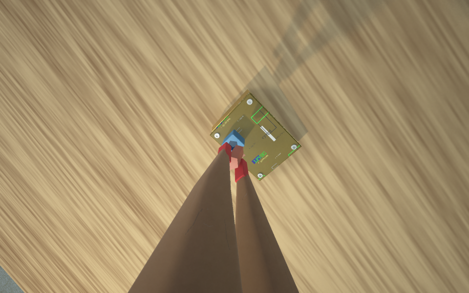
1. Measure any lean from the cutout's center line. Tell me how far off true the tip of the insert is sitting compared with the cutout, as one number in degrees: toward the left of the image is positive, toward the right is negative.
-6°
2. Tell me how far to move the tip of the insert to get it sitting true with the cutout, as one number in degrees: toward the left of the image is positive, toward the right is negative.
6°
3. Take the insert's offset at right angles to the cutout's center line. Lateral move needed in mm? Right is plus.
-5.3 mm
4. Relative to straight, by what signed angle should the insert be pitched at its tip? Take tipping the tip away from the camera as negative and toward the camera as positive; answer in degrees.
+4°
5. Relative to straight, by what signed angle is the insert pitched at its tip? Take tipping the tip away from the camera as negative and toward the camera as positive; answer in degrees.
-4°
